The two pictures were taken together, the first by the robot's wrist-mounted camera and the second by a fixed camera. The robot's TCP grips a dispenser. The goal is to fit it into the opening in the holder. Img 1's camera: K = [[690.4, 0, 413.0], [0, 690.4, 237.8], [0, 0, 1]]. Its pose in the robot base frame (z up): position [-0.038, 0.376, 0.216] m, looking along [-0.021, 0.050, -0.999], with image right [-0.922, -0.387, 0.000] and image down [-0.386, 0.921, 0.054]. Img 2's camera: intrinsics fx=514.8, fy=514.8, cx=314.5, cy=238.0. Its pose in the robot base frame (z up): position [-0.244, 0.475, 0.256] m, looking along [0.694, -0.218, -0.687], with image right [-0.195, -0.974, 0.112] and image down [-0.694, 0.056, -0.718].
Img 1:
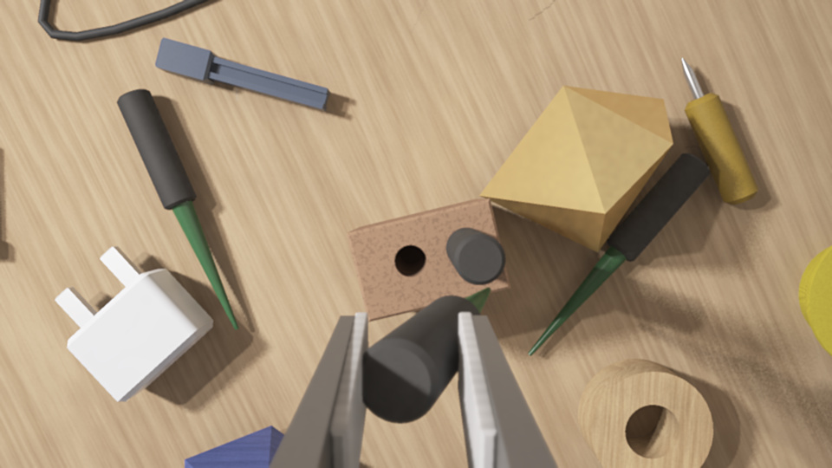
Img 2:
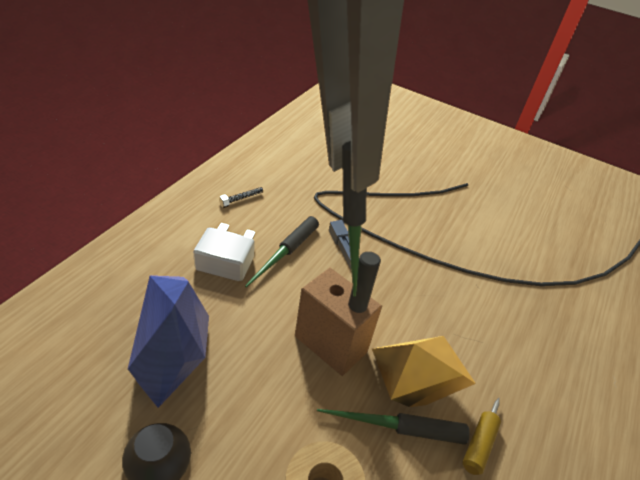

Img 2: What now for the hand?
Swing the dispenser's tail end 11° right and 9° to the near side, pivoting on its tip. Shift the dispenser 11 mm left and 19 mm to the far side. Then push it straight in.
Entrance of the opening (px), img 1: x=410, y=261
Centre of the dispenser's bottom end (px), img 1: x=488, y=289
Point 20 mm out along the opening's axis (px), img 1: x=410, y=267
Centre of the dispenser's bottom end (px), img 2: x=354, y=295
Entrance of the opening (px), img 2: x=336, y=290
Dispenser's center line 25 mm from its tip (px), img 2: x=354, y=260
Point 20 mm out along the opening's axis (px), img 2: x=341, y=268
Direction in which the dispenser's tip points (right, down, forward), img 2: [0.04, 0.84, 0.54]
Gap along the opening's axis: 21 mm
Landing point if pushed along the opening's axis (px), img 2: x=348, y=317
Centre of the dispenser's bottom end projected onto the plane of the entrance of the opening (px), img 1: x=480, y=281
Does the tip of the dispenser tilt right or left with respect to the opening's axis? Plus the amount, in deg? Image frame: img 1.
Right, 14°
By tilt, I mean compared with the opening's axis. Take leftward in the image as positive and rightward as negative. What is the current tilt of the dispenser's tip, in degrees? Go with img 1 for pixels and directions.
-14°
